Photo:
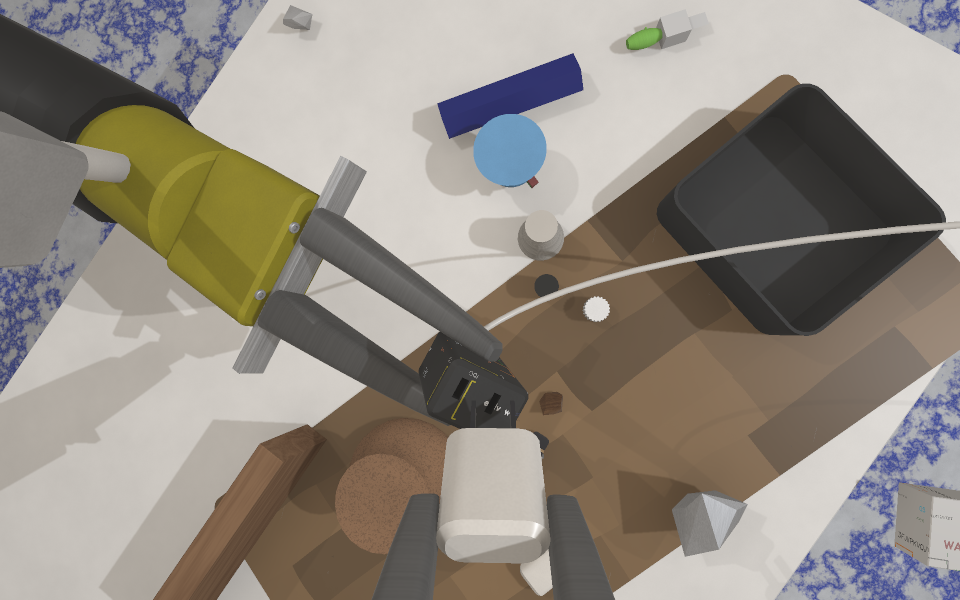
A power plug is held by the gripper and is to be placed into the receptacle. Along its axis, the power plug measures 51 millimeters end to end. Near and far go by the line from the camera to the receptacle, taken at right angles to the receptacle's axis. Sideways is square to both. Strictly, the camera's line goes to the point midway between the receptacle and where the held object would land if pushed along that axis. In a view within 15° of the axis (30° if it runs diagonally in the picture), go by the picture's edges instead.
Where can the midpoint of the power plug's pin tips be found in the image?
(493,407)

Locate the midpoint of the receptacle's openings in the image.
(476,396)

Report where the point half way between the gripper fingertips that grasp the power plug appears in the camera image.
(493,508)

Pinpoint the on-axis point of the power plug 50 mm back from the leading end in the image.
(493,544)

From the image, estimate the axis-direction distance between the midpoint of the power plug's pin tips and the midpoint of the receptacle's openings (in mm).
4 mm

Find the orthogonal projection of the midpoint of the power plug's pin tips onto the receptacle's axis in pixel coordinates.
(479,401)

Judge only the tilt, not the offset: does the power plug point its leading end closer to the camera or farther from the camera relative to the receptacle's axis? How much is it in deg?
closer, 12°

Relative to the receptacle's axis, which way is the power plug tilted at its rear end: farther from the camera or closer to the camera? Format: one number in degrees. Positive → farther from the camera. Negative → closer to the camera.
12

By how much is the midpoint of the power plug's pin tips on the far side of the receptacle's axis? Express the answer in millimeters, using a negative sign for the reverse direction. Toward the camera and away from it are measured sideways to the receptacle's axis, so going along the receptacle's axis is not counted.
4

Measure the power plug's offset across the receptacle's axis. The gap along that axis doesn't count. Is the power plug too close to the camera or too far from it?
Too far

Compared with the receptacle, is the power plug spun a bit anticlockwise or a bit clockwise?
anticlockwise

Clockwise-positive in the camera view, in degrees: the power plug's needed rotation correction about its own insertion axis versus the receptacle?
31°

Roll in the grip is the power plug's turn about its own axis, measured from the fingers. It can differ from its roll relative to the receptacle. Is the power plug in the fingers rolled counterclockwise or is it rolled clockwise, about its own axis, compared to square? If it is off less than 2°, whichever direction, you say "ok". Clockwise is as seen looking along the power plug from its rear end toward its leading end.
ok

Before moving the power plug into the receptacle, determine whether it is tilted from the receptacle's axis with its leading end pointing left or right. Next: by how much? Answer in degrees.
right, 19°
